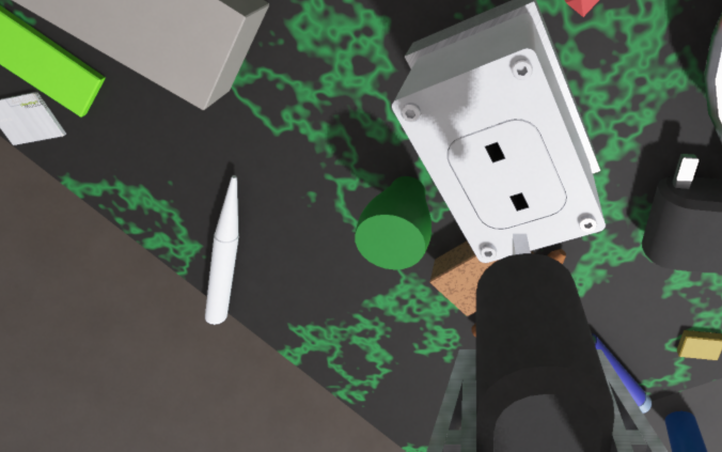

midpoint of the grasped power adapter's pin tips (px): (517, 275)
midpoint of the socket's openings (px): (507, 177)
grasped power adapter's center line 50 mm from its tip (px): (540, 430)

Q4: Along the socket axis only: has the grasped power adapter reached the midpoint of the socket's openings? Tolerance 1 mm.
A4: no
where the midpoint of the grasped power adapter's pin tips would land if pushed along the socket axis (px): (518, 202)

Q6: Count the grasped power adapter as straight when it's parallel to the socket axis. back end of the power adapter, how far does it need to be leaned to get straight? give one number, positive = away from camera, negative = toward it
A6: +9.6°

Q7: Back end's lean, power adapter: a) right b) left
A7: a

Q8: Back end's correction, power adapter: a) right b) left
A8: b

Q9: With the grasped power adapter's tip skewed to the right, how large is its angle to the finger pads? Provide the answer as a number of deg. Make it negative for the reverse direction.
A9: 0.0

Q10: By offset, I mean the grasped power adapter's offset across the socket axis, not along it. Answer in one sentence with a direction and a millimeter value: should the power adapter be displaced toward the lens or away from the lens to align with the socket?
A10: It should be displaced 10.3 mm toward the lens.

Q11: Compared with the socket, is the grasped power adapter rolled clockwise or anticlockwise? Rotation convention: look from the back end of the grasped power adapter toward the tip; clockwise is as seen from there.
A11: clockwise
